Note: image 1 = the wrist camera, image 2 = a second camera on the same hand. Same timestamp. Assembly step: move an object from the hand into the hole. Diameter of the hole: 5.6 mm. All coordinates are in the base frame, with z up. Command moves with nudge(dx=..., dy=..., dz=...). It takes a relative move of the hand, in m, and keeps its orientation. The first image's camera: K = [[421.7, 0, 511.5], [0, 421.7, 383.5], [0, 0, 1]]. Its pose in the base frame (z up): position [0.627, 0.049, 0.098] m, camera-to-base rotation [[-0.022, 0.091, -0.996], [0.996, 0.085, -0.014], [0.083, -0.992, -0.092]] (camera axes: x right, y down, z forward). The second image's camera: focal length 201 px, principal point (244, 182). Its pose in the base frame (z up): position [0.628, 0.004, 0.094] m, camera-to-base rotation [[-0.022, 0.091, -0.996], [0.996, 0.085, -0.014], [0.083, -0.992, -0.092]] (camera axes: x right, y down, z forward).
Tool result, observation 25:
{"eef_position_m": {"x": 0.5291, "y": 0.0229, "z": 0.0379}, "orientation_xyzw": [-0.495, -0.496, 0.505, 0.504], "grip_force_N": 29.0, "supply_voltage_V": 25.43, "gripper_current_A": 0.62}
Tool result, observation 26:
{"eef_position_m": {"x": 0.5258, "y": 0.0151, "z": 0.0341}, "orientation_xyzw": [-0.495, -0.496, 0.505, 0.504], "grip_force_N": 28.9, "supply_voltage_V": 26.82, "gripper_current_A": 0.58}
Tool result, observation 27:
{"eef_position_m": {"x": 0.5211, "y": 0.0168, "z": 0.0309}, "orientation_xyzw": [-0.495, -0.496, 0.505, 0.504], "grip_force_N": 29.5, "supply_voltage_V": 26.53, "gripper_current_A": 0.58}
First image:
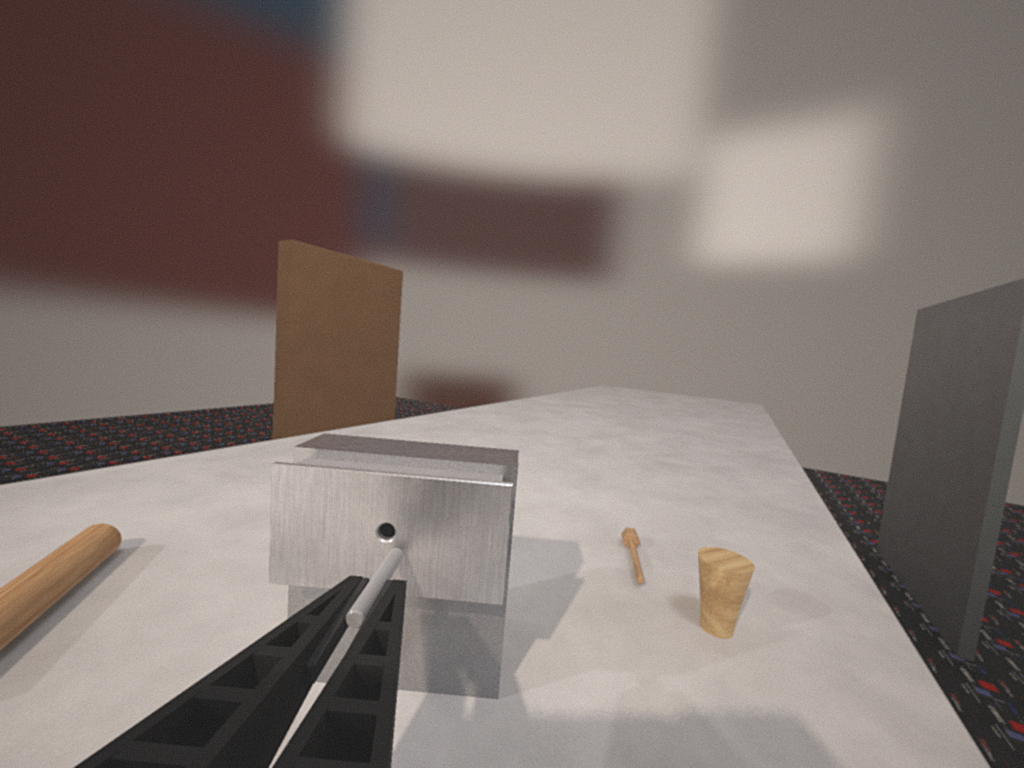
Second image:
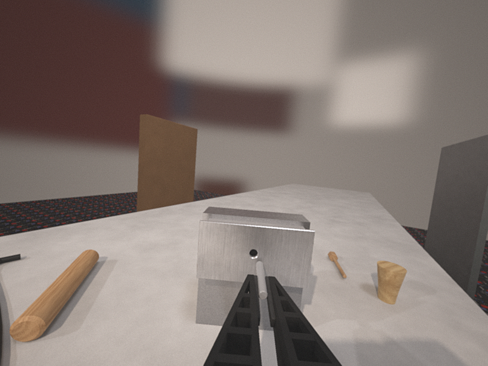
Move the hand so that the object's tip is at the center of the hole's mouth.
nudge(dx=-0.0020, dy=-0.0043, dz=0.0057)
